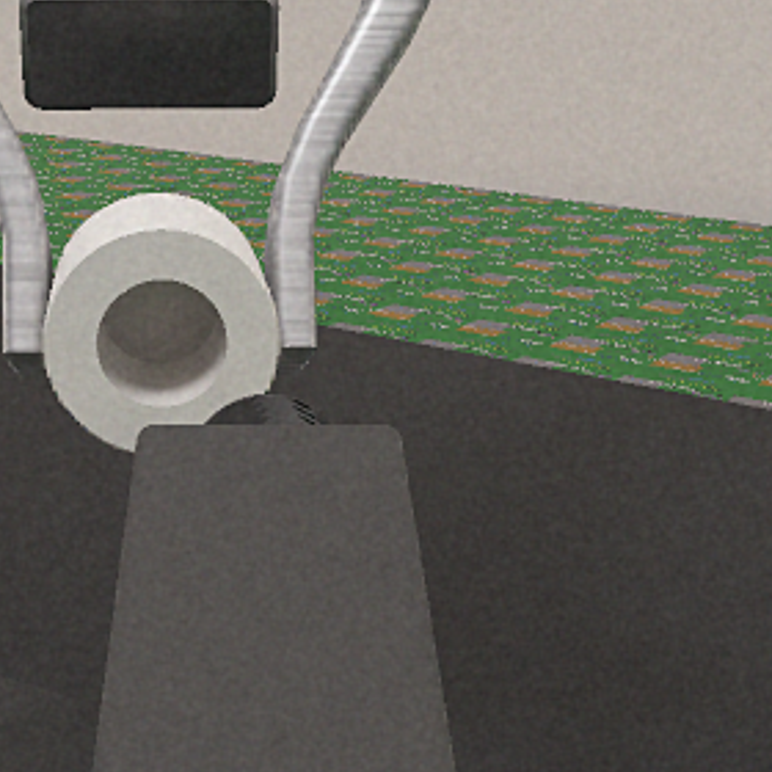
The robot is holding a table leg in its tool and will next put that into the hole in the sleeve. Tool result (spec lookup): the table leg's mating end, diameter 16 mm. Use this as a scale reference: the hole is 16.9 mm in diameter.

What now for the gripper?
Tilt the table leg's rear end 4° right, pivoting on its leading end. Move the table leg 9.3 mm left and 1.0 mm down in the image. Then guide it straight in.
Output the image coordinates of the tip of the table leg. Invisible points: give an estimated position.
(267, 469)
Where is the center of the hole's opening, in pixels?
(162, 343)
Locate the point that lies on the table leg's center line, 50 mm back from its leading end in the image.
(270, 682)
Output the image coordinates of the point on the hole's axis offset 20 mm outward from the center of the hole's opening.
(164, 383)
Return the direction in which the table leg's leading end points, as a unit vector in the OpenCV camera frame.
[0.00, -0.22, 0.97]
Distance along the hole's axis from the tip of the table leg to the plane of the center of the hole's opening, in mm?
Hard to tell when looking along the axis: about 46 to 70 mm. A side view would help.
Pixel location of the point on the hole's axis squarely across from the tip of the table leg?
(171, 481)
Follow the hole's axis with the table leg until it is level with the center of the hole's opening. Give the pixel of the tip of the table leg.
(234, 335)
